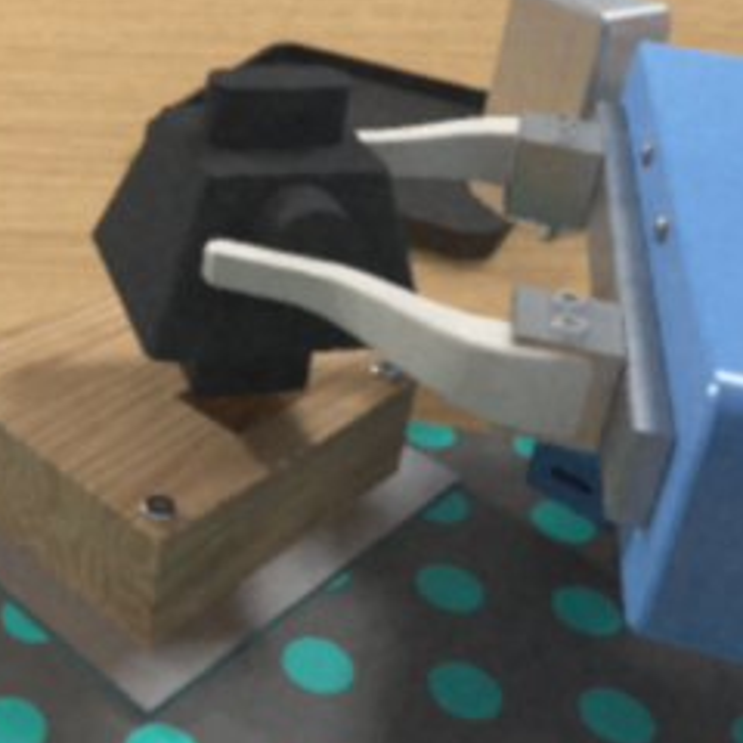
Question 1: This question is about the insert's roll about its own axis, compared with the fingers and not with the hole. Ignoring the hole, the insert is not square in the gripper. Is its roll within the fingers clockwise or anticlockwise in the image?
Anticlockwise

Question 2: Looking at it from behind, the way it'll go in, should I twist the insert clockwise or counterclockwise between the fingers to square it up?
clockwise

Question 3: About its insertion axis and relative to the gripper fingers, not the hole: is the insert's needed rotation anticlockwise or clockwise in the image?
clockwise

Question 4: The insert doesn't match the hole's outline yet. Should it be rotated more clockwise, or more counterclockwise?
It should be rotated more counterclockwise.

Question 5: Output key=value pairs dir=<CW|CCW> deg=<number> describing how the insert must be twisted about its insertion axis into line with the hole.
dir=CCW deg=32

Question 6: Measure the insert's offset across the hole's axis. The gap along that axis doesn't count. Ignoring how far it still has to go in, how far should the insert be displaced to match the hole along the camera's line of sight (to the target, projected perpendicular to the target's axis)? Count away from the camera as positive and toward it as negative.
+3.3 mm

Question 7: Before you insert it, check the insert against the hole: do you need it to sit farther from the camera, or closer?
Farther

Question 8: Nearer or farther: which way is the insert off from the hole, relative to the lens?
Nearer

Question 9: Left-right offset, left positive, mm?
2.2 mm

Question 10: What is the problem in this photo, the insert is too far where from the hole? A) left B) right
A

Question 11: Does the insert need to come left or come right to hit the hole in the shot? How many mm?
Right, 2.2 mm
